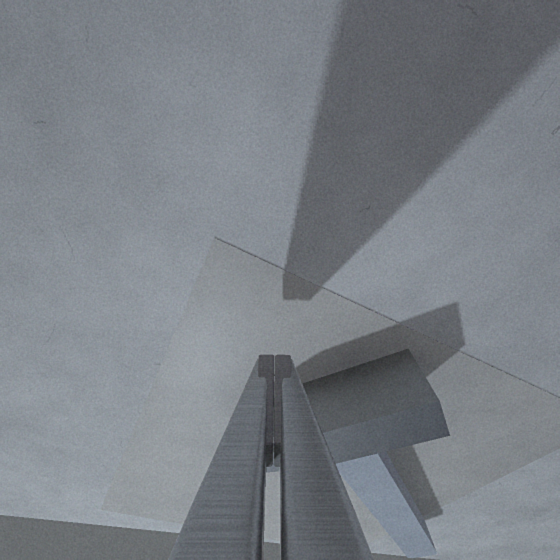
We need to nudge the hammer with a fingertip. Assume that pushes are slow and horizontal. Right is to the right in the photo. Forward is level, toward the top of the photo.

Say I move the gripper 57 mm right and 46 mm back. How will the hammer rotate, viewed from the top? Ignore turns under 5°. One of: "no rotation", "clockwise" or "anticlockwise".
clockwise

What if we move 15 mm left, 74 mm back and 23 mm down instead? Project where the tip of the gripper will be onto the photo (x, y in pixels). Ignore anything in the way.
[252, 417]

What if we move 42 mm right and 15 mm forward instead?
[383, 337]

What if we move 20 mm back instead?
[275, 395]

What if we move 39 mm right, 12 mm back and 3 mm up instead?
[364, 389]

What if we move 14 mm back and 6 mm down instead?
[275, 375]

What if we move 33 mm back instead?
[275, 413]
